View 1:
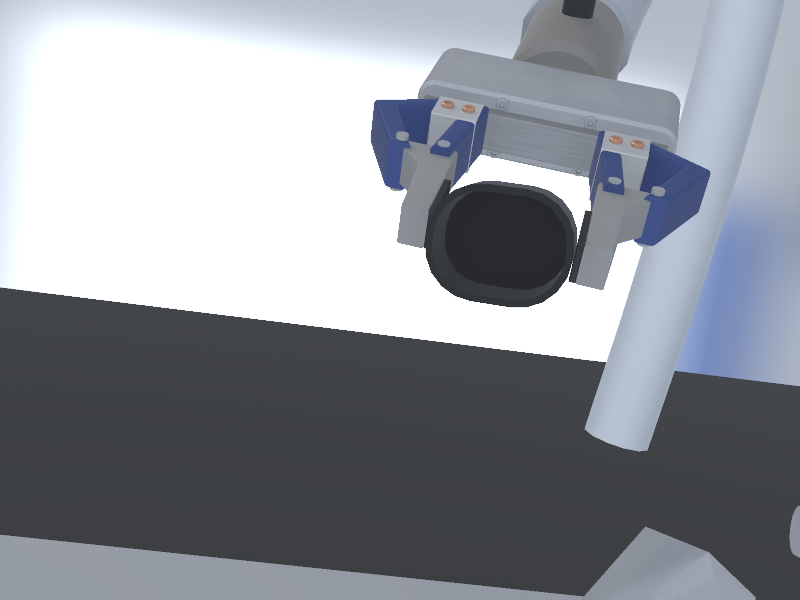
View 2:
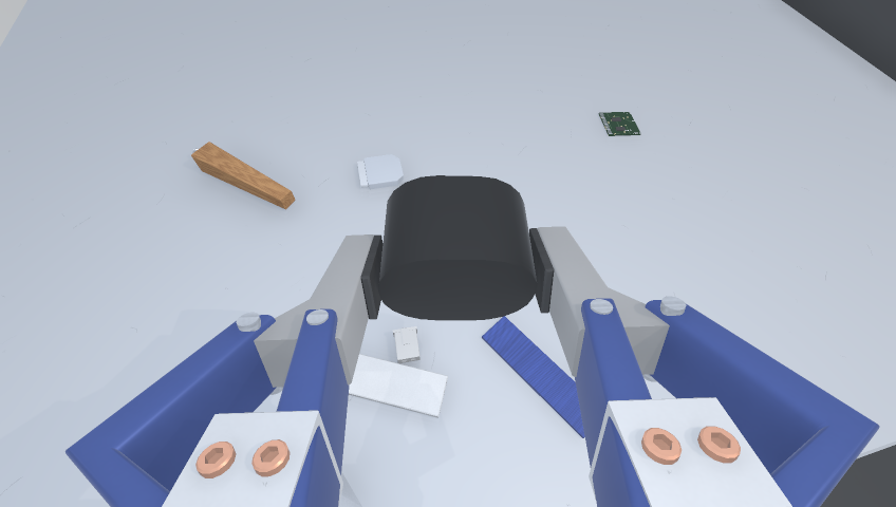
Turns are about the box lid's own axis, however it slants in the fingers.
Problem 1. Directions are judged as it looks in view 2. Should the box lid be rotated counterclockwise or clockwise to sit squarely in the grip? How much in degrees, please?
4° counterclockwise

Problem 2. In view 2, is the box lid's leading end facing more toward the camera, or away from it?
away
